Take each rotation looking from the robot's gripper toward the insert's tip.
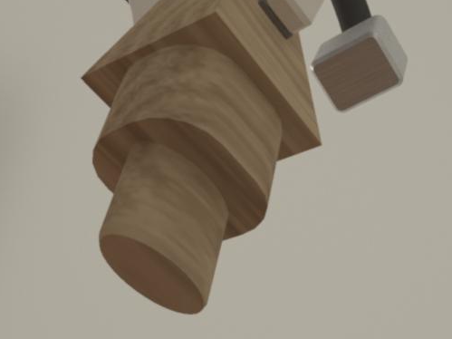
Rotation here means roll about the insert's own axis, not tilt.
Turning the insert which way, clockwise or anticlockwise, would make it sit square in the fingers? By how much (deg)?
Clockwise, 2°
